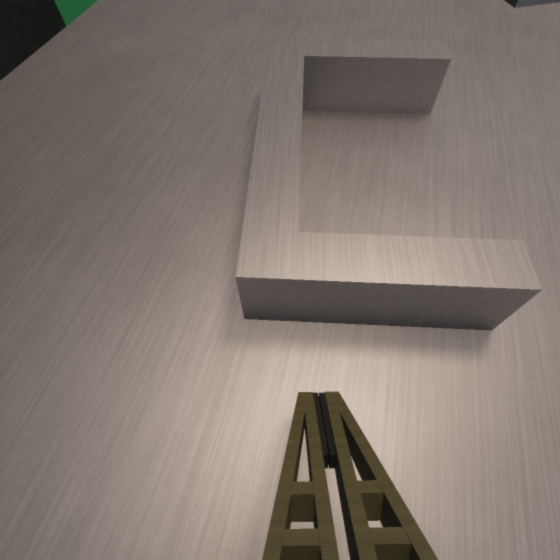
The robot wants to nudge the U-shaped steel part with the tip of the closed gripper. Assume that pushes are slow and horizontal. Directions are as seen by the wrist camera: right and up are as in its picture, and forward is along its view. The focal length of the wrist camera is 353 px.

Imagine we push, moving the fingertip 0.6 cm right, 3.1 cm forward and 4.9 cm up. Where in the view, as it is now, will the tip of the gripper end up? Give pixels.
(325, 232)

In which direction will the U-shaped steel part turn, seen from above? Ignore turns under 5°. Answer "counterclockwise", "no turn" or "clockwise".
no turn
